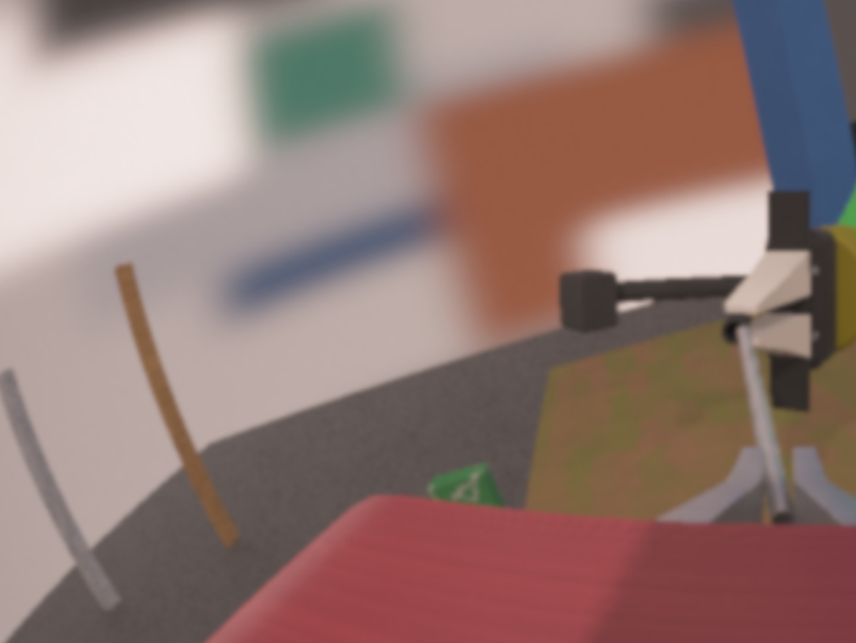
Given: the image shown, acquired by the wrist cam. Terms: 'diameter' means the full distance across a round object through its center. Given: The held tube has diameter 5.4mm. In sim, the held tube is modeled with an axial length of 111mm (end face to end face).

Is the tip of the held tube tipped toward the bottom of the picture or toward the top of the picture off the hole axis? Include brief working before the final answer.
Tip at (743, 332)
50 mm back along its center line: (756, 391)
If it were straight, that would be at (732, 368)
The difference has a component of 23.0 px toward the bottom of the picture
At about 3.18 px/mm, that's 23.0 / 3.18 = 7.2 mm
Its rear end leans asin(7.2 / 50) = 8° that way, so its tip points toward the top of the picture
Final answer: up

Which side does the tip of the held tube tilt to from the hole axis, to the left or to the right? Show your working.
Tip at (743, 332)
50 mm back along its center line: (756, 391)
If it were straight, that would be at (732, 368)
The difference has a component of 23.6 px to the right
At about 3.32 px/mm, that's 23.6 / 3.32 = 7.1 mm
Its rear end leans asin(7.1 / 50) = 8° that way, so its tip points to the left
Final answer: left
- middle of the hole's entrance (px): (734, 331)
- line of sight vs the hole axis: 13 degrees
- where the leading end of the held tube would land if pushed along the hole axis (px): (745, 327)
